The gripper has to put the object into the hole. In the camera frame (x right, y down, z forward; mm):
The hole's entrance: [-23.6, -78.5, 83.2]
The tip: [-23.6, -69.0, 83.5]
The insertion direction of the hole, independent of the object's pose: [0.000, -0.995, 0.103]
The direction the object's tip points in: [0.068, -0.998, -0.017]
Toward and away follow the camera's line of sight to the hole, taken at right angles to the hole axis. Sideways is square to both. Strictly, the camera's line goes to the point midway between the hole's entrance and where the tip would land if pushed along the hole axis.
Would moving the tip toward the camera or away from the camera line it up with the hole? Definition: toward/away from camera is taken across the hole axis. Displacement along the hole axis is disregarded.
Toward
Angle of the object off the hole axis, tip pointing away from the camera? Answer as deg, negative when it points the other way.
-7.8
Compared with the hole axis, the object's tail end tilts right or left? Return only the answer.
Left
